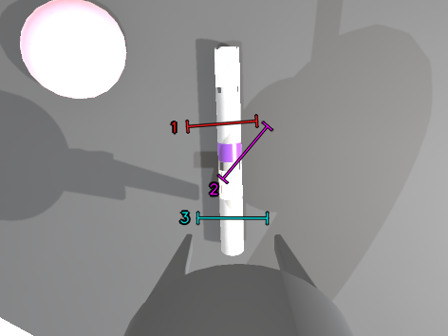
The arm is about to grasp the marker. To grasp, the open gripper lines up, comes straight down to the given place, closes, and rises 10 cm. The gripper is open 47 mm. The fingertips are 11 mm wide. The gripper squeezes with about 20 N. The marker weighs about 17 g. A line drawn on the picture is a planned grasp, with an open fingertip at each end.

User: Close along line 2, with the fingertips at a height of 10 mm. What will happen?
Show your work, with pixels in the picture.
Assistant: Open fingertips: (222, 179) and (267, 126)
Way in: a finger hits the marker at (227, 185).
Answer: A finger hits the marker on the way in.
